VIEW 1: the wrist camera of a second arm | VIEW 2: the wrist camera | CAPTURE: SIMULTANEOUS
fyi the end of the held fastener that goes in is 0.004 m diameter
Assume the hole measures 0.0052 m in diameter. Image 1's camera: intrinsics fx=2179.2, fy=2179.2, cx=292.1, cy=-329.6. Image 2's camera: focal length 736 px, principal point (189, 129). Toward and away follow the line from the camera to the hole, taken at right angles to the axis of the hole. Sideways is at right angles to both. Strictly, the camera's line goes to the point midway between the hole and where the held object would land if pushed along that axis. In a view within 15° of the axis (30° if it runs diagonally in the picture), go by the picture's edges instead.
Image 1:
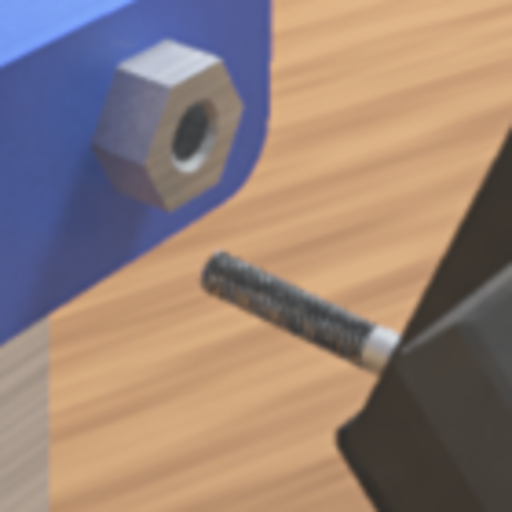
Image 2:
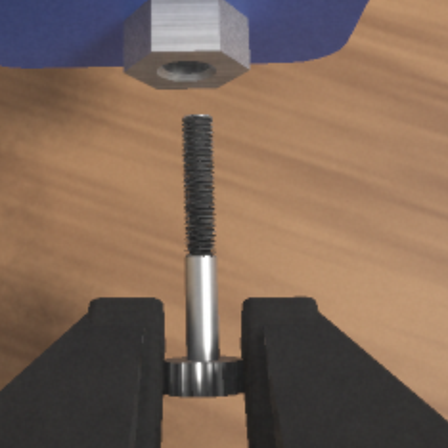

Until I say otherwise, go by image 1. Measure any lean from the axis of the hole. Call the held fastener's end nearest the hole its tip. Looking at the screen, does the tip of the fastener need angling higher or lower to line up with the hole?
Lower
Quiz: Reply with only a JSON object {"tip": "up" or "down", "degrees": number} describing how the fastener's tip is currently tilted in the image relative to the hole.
{"tip": "up", "degrees": 3}
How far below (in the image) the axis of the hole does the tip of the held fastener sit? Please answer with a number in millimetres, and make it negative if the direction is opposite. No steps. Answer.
10
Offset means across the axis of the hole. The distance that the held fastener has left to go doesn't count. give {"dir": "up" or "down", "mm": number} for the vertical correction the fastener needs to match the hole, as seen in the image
{"dir": "up", "mm": 10}
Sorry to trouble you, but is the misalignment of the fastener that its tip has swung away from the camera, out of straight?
No
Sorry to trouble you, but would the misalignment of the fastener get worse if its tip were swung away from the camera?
No
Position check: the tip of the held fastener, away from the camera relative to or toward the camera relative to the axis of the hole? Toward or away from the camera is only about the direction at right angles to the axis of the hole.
Away
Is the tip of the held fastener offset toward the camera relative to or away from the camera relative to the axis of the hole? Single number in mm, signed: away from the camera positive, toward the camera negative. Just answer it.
8
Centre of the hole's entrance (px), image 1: (195, 135)
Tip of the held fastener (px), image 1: (212, 270)
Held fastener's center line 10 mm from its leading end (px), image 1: (304, 315)
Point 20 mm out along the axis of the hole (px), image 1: (388, 208)
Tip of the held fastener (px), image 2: (197, 117)
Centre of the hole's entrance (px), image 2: (186, 71)
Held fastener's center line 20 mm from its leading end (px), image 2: (201, 281)
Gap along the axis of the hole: 1 mm
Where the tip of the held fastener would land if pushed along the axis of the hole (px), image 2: (197, 107)
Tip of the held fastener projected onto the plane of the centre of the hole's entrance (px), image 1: (201, 265)
